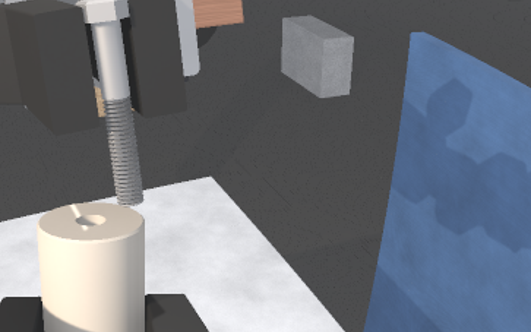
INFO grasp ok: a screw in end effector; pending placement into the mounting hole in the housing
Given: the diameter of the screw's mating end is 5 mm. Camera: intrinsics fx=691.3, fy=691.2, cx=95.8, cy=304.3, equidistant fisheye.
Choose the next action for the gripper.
Tilt the screw's back end 7° right, pivoting on its tip. Move the screw 7.2 mm left and 2.2 mm to the near side. Then push it straight in.

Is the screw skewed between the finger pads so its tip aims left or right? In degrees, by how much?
0°

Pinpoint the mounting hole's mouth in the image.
(90, 220)

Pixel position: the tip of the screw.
(130, 201)

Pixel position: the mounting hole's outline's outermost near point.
(90, 225)

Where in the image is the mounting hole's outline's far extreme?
(90, 214)

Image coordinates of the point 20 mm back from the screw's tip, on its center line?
(115, 94)

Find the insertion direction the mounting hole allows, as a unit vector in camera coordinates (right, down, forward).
[0.03, 0.88, 0.47]

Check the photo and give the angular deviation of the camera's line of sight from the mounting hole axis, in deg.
69°

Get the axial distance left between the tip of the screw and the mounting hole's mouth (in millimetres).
2.5 mm

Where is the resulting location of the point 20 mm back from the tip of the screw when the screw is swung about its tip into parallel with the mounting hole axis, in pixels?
(129, 92)

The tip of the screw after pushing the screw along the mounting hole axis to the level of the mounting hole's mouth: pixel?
(130, 214)

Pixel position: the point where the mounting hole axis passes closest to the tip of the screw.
(90, 206)
